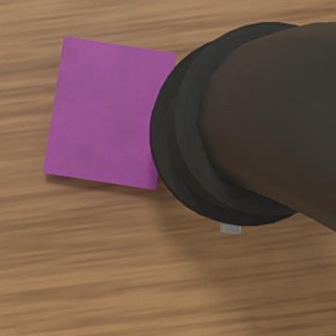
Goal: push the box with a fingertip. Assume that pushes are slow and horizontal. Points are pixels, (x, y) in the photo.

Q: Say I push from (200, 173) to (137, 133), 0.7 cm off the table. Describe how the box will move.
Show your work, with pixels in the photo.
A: In the photo, it goes mostly left.
The center of mass is at (109, 114).
The push's line passes through the center of mass.
Pushing left, through the center of mass, slides it with almost no turn.
Answer: It slides along with almost no turn.
